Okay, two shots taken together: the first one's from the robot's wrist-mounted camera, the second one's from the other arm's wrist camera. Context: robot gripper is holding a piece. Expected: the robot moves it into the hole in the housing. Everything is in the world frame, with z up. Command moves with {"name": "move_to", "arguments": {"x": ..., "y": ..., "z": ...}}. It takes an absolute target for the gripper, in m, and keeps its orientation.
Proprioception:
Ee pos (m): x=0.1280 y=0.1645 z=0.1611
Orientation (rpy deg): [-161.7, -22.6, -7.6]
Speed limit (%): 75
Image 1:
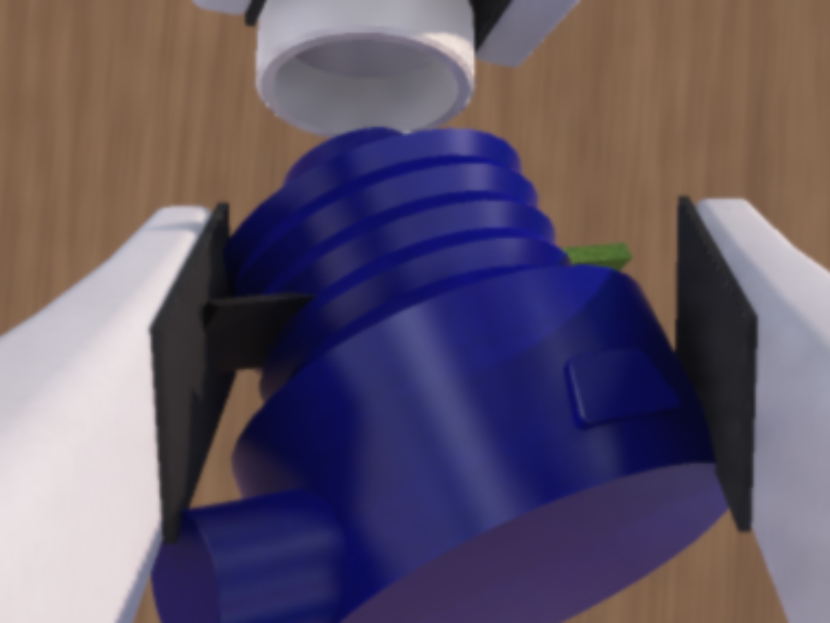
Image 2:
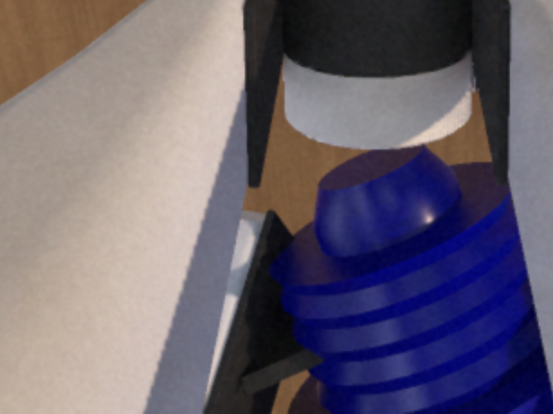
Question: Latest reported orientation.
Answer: [-161.7, -22.6, -7.6]
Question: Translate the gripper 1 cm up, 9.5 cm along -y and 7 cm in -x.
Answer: {"name": "move_to", "arguments": {"x": 0.0580, "y": 0.0695, "z": 0.1711}}
